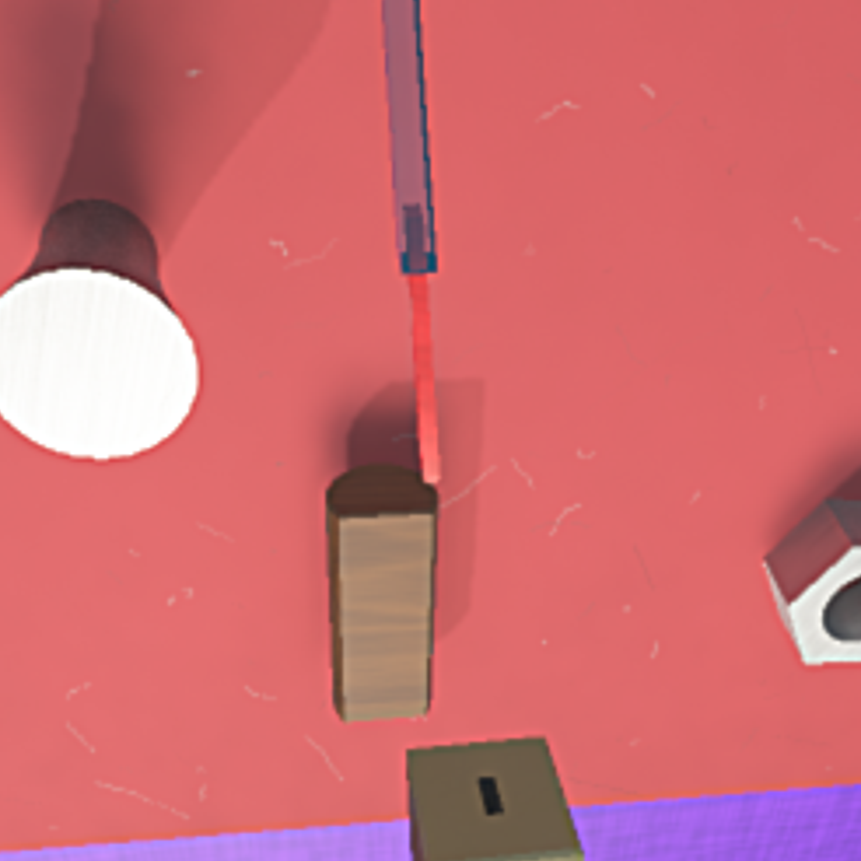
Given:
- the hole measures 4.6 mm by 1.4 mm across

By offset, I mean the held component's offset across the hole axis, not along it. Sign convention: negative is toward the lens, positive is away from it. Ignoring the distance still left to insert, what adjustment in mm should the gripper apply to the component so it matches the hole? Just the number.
-2.1
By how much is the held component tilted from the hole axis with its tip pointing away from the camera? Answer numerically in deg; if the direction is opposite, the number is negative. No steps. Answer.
-3.2
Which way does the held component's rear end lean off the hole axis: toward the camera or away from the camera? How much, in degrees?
Away, 3.2°
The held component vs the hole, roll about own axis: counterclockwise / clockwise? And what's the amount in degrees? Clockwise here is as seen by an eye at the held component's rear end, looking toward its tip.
Clockwise, 2.7°
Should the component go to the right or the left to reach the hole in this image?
The right
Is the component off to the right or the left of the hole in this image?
The left
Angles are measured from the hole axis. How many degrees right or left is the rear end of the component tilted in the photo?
2.0° left.
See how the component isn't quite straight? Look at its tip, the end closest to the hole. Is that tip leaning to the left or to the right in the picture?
Right
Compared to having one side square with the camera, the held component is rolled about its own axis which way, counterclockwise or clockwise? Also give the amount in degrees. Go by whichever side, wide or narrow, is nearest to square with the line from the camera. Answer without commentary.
Counterclockwise, 2.6°
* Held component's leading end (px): (430, 469)
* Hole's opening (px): (490, 795)
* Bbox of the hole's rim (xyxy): [476, 776, 504, 815]
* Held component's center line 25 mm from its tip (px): (402, 44)
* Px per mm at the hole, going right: 13.1
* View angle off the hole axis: 51.3°
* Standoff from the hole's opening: 25.9 mm
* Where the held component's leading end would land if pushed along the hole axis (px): (439, 779)
